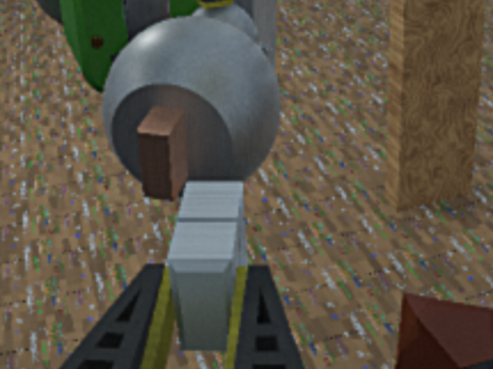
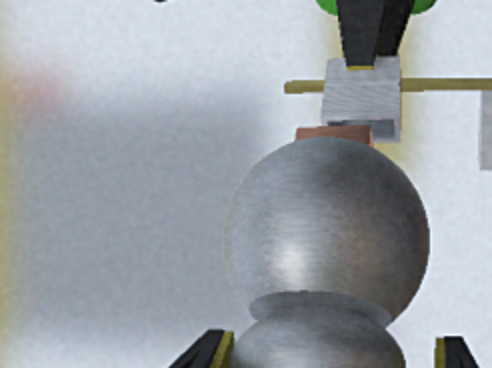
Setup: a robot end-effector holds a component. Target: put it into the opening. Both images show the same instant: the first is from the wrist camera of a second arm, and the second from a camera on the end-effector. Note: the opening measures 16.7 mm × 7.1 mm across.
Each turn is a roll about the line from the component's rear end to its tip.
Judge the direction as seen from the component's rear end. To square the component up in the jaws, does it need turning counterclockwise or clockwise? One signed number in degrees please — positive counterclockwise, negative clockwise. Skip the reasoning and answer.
-3
